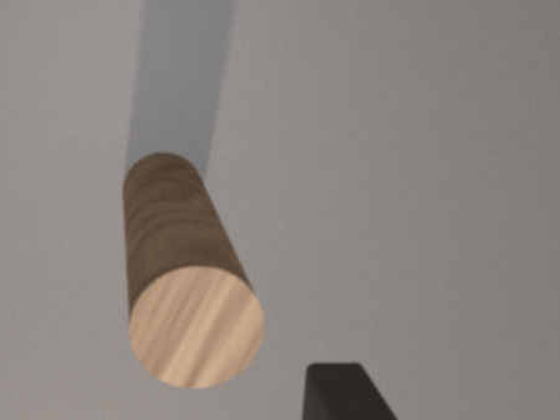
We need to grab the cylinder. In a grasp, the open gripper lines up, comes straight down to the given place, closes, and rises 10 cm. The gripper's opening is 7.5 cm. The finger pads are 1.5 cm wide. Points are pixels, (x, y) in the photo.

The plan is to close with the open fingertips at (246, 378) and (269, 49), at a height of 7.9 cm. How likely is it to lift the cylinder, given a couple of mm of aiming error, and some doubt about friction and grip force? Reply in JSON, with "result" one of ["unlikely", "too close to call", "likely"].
{"result": "unlikely"}
